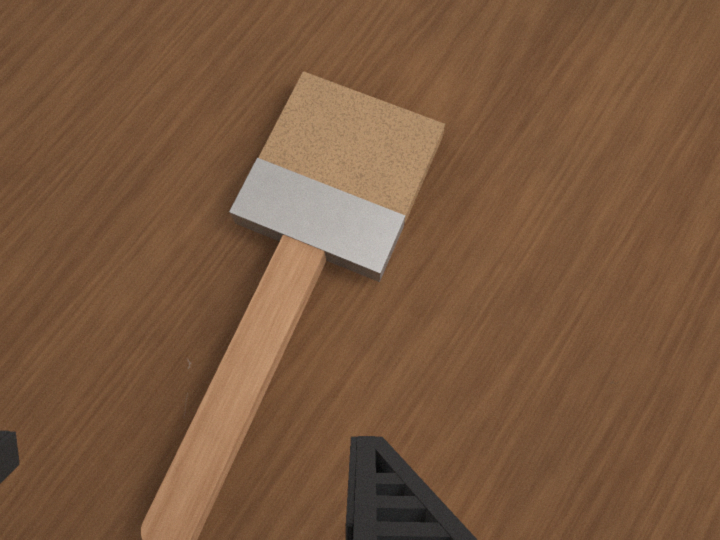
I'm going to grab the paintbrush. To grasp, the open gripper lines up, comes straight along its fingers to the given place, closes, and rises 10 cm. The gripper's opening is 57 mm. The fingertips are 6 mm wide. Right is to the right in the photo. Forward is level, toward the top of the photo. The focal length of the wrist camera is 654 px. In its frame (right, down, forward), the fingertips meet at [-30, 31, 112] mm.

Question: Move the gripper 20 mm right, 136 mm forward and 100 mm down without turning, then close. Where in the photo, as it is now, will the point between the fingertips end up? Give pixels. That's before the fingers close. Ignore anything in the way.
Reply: [335, 82]

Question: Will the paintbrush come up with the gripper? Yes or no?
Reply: No
